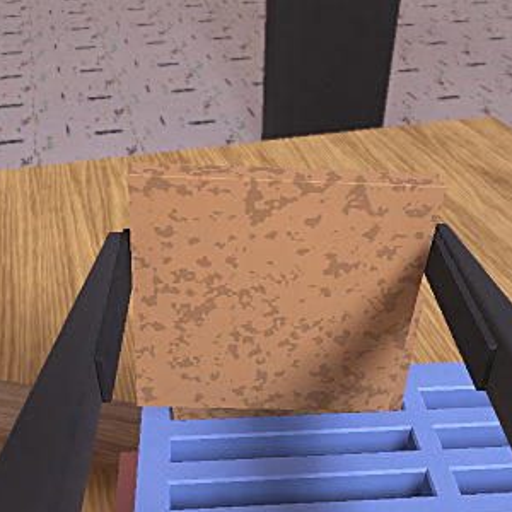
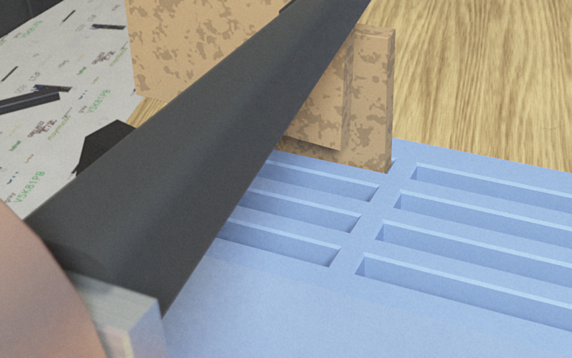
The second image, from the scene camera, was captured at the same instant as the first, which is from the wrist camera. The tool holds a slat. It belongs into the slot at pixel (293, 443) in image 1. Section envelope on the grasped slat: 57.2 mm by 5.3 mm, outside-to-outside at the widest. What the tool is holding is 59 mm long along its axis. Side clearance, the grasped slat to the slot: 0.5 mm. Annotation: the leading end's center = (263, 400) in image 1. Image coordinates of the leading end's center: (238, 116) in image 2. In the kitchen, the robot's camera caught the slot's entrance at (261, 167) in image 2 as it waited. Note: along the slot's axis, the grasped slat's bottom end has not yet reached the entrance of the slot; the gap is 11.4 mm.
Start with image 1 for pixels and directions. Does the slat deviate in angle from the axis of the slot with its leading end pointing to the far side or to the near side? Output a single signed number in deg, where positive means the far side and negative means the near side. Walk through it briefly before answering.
If it were straight, the slat would be seen about 43° from end-on
It's seen about 43° from end-on
Its top leans 43 - 43 = 0°
=> 0
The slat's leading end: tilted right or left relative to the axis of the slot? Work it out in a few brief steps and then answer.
Leading end at (263, 400)
50 mm back along its center line: (283, 215)
If it were straight, that would be at (271, 215)
The difference has a component of 12.2 px right
At about 5.29 px/mm, that's 12.2 / 5.29 = 2.3 mm
Its top leans asin(2.3 / 50) = 3° that way, so its leading end points left
=> Left
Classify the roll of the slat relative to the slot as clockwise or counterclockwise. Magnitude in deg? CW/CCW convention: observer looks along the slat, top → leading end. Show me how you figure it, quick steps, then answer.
Across its leading end, its midline runs from (138, 398) to (385, 403)
Matched to the slot, that would run from (138, 401) to (384, 399)
So it's rolled about 2° clockwise
=> Clockwise, 2 degrees
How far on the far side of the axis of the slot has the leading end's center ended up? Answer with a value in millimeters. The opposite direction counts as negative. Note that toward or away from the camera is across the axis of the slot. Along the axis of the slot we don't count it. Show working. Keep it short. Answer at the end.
Image 1: leading end at (263, 400), slot at (293, 443)
Image 2: leading end at (238, 116), slot at (261, 167)
Let g be the gap along the axis, d the offset away from image 1's camera, and s the offset to the right in image 1
s ≈ -7.7 mm
In image 1 it looks 8.6 mm out along the axis: 0.64 g + 0.77 d + 0.03 s = 8.6
In image 2 it looks -4.8 mm across the axis (right is positive): 0.62 d + 0.79 s = -4.8
Solving: g = 11.3 mm, d = 2.1 mm
=> 2.1
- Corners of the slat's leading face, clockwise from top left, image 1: (139, 389), (382, 394), (387, 411), (137, 407)
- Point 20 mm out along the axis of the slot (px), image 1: (298, 383)
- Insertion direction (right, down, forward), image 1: [-0.01, 0.84, 0.55]
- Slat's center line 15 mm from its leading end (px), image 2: (236, 62)
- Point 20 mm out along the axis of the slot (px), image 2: (256, 97)
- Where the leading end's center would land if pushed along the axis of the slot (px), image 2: (241, 155)
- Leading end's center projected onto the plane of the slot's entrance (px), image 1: (261, 433)
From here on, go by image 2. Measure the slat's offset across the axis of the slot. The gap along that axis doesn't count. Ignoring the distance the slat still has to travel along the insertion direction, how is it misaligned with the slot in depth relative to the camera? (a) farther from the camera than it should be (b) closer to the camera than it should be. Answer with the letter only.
a
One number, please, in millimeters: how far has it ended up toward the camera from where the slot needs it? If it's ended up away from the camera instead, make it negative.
-6.5 mm
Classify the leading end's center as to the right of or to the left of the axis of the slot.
Left
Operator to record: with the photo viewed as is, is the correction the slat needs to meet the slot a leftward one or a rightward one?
Rightward
